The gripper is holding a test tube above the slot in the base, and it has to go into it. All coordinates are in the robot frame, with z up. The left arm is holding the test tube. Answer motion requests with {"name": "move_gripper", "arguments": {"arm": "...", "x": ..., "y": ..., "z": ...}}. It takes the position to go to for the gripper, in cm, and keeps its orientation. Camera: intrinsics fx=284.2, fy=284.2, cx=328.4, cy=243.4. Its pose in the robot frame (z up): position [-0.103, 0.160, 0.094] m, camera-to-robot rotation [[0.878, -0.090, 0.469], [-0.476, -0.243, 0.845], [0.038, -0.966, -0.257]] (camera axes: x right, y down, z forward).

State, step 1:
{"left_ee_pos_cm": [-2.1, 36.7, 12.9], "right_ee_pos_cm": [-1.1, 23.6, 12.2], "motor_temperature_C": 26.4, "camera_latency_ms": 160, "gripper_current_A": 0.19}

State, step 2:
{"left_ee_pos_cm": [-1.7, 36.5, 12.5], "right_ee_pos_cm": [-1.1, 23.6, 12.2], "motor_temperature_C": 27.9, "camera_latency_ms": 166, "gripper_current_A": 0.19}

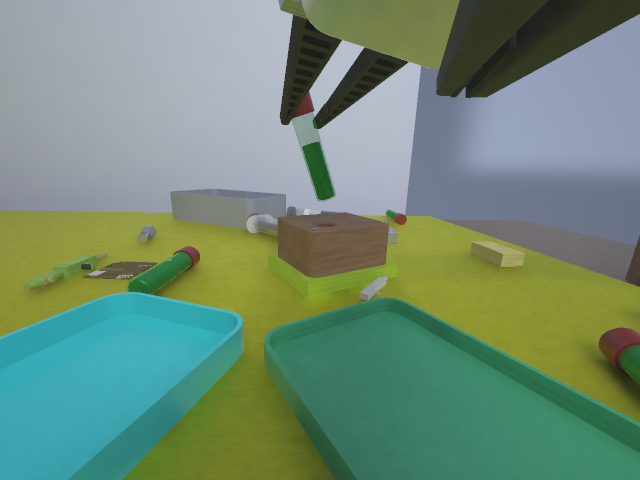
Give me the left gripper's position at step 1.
[-2.1, 36.7, 12.9]
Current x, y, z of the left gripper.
[-1.7, 36.5, 12.5]
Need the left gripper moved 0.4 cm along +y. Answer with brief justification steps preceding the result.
Now at [-1.7, 36.5, 12.5]
Move by [0.0, 0.4, 0.0]
x: -1.7 + 0.0 = -1.7
y: 36.5 + 0.4 = 36.9
z: 12.5 + 0.0 = 12.5
Answer: {"name": "move_gripper", "arguments": {"arm": "left", "x": -1.7, "y": 36.9, "z": 12.5}}
